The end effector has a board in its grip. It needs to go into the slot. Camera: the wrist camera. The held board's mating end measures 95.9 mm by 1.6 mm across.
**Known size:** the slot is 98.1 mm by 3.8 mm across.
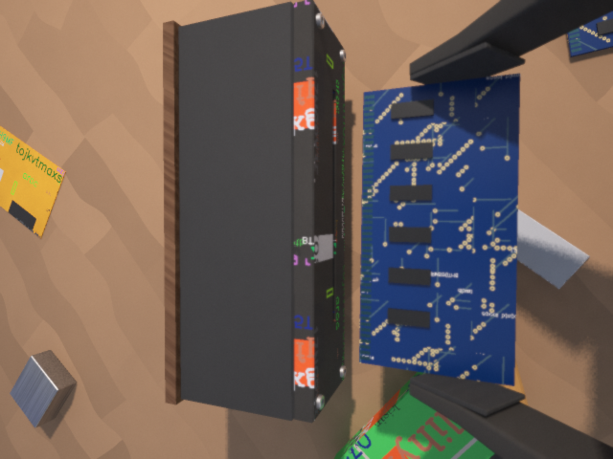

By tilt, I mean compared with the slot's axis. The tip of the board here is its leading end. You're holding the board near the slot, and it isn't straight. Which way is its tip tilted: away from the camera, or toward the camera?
away

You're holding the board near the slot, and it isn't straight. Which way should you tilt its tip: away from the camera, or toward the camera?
toward

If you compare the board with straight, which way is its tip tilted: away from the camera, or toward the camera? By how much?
Away from the camera, 2 degrees

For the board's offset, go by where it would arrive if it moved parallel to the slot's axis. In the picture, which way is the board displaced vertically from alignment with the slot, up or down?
Down

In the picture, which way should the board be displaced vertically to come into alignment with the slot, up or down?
Up

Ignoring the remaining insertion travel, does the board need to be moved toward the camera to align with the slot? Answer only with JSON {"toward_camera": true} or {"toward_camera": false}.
{"toward_camera": false}

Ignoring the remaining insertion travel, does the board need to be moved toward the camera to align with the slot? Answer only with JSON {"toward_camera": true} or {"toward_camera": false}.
{"toward_camera": false}

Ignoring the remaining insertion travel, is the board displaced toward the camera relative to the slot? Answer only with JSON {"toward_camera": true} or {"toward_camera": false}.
{"toward_camera": true}
